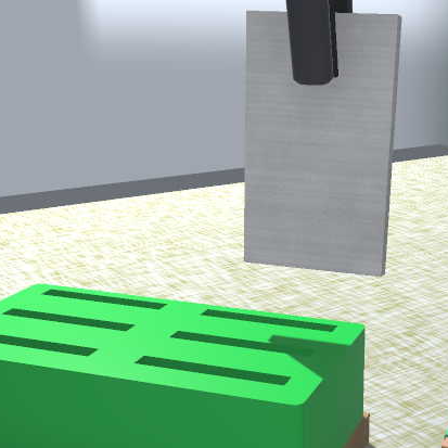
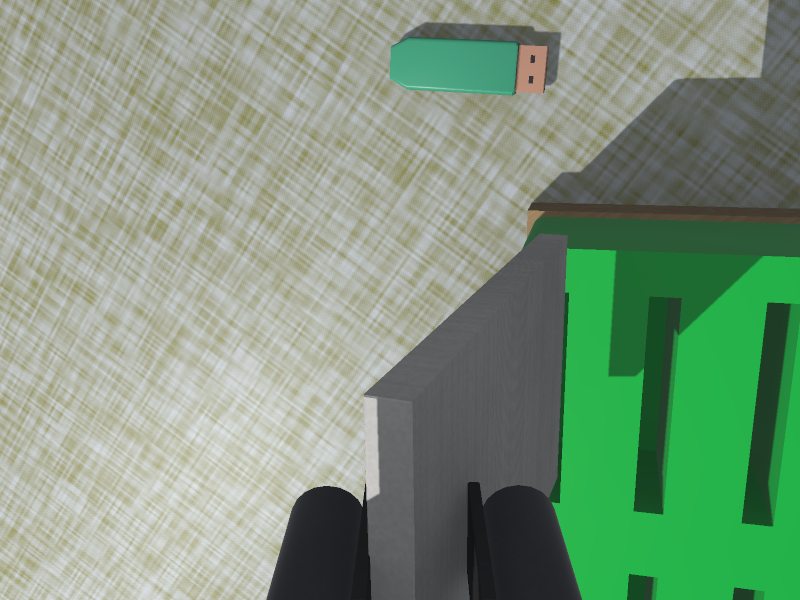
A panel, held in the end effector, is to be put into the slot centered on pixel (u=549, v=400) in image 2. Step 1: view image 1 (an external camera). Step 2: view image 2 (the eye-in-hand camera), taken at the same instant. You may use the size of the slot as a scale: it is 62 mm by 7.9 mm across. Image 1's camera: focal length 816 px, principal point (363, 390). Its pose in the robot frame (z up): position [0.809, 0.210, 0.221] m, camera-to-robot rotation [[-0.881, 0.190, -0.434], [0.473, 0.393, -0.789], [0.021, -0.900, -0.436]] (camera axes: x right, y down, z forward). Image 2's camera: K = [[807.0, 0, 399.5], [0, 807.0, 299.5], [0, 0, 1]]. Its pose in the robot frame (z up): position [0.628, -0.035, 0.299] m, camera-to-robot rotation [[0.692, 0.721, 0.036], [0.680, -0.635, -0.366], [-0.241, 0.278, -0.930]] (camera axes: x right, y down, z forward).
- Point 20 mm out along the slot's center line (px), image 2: (544, 432)
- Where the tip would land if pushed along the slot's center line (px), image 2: (555, 325)
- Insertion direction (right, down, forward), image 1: [-0.02, 0.90, 0.44]
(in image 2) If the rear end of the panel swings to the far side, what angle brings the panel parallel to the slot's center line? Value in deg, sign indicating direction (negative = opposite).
-1
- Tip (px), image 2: (549, 360)
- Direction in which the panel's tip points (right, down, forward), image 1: [-0.06, 0.95, 0.31]
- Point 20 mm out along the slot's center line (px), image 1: (266, 276)
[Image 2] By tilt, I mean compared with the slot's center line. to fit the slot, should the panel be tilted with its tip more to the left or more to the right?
left
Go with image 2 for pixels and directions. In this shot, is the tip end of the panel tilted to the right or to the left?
It's tilted to the right.
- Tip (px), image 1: (313, 268)
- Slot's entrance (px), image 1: (267, 320)
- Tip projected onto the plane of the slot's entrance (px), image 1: (313, 326)
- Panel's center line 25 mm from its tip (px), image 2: (524, 400)
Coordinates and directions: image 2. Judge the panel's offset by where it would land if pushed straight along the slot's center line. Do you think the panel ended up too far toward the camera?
Yes
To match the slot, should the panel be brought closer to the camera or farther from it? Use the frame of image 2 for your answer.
Farther
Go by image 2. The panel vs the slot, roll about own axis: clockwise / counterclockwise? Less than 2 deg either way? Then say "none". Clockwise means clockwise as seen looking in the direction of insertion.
none
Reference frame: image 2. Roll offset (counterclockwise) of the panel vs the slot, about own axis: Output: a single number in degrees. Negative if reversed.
0
